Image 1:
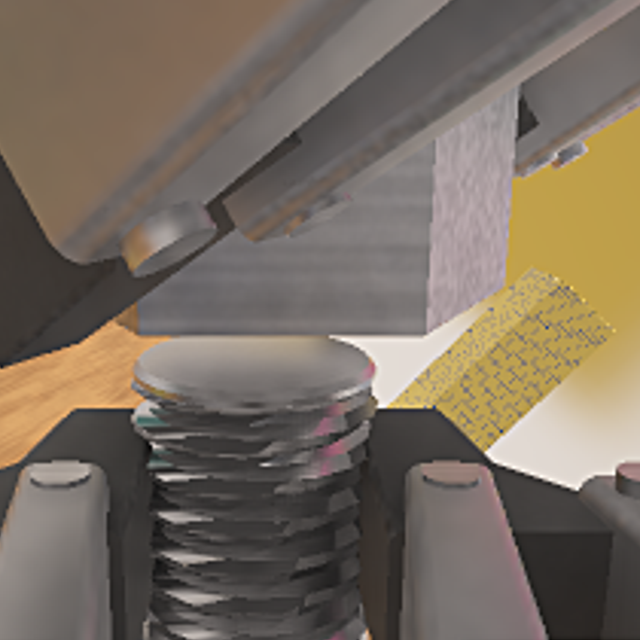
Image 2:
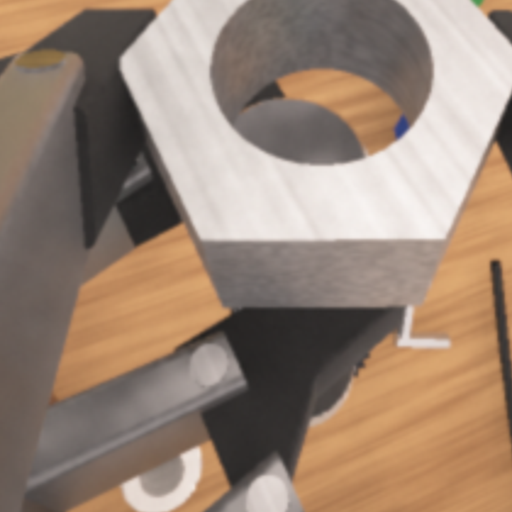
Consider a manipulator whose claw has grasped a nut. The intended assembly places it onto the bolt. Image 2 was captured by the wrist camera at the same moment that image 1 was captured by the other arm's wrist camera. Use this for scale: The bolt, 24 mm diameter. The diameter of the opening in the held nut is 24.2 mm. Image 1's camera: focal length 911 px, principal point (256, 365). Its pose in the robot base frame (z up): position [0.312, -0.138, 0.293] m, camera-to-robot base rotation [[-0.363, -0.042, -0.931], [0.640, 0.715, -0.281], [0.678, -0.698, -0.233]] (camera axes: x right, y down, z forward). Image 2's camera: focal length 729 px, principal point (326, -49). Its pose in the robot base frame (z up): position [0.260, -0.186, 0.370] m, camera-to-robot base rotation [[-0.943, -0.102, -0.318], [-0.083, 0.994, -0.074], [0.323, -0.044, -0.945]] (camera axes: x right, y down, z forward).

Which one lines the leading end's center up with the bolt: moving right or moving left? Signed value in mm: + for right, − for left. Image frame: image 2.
-5
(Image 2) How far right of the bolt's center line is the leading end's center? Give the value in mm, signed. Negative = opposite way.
+5
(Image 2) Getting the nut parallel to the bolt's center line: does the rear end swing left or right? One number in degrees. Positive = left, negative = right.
0
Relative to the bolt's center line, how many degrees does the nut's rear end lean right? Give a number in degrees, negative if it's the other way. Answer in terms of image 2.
0
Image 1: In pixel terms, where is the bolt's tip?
(254, 357)
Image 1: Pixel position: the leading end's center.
(276, 289)
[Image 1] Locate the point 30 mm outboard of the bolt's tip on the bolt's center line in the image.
(254, 20)
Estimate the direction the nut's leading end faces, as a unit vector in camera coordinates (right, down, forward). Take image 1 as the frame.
[0.00, 0.96, 0.28]
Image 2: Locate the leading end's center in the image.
(321, 148)
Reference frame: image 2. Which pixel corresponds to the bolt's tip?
(286, 170)
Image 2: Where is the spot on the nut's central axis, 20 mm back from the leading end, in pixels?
(322, 63)
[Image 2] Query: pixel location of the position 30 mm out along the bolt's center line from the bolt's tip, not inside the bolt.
(276, 42)
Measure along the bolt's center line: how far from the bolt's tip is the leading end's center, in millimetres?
6 mm
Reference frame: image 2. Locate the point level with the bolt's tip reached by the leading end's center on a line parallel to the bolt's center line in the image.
(321, 168)
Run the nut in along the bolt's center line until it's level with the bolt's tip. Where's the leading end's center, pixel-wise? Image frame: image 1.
(276, 345)
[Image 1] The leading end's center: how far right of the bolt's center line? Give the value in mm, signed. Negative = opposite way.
+2
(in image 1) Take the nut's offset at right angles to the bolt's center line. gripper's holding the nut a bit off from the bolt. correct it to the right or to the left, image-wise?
to the left
